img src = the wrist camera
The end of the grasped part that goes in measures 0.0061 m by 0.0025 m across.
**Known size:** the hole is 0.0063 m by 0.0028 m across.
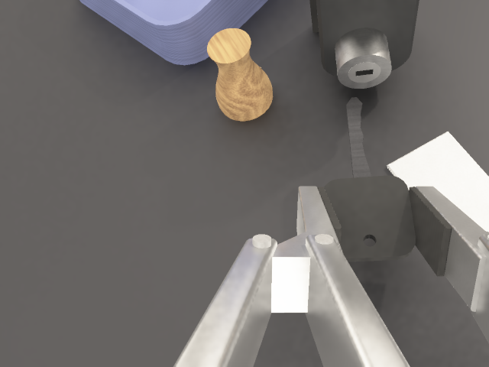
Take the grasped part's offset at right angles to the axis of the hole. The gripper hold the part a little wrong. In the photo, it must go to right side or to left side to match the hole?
Right side
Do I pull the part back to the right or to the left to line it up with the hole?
right
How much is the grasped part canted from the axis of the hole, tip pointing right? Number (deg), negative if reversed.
0.5
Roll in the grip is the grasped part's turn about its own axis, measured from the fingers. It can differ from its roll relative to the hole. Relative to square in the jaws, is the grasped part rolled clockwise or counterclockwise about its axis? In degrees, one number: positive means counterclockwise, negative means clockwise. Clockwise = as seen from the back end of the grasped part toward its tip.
10.5
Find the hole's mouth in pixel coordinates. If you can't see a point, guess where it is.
(364, 72)
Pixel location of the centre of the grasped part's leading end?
(354, 99)
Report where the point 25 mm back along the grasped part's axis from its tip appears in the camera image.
(360, 159)
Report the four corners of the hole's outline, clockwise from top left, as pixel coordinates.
(355, 71), (373, 69), (372, 73), (355, 76)
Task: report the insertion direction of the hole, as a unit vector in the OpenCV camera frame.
[0.00, -0.90, 0.44]
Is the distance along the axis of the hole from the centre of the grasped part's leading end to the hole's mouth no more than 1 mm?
No
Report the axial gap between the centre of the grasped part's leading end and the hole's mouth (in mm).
12
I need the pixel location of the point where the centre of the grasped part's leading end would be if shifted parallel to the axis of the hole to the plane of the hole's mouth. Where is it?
(351, 74)
